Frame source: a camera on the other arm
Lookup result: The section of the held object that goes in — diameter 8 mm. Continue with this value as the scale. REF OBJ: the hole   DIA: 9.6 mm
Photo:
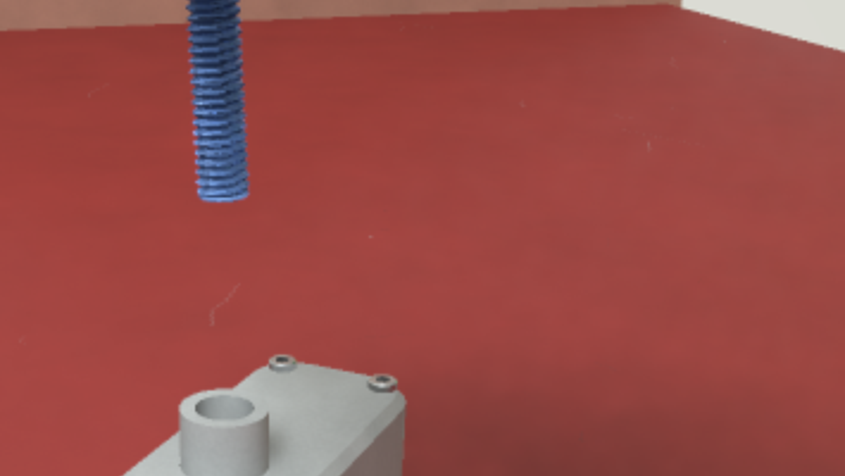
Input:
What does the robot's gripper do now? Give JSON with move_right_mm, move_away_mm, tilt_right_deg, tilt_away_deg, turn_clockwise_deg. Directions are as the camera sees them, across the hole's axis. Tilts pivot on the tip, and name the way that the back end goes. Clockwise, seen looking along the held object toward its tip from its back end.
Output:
{"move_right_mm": 0.0, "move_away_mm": -0.4, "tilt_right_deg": 3, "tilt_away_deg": 2, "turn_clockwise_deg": 0}
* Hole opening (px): (224, 407)
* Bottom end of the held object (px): (223, 195)
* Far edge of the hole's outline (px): (224, 395)
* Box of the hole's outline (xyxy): [194, 395, 254, 420]
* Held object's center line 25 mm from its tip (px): (214, 26)
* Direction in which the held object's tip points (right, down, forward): [0.06, 0.91, 0.42]
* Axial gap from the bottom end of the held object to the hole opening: 3.50 cm
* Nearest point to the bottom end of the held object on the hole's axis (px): (223, 196)
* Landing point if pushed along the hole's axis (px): (224, 406)
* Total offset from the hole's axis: 0.04 cm
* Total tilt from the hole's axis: 3 deg
